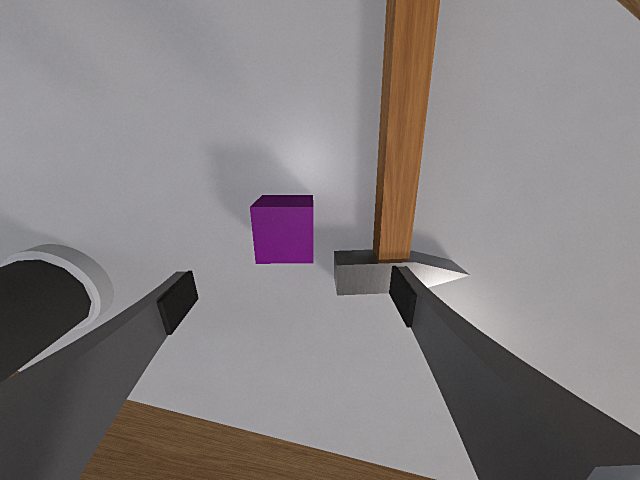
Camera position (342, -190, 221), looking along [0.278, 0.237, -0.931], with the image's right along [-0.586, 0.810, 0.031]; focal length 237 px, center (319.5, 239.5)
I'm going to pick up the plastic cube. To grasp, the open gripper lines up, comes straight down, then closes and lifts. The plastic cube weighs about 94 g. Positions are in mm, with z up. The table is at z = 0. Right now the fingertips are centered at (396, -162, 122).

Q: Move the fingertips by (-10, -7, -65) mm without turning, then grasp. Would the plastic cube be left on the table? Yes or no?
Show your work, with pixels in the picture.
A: Open fingertips: (234, 220) and (363, 217)
Their height above the table: 56 mm
Way in: clear.
Between the pads: nothing. They close 9 mm short of it.
Answer: Yes

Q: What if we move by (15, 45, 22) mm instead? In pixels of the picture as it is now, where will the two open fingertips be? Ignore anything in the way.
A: (252, 383) and (455, 375)

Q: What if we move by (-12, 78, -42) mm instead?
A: (333, 294) and (463, 291)
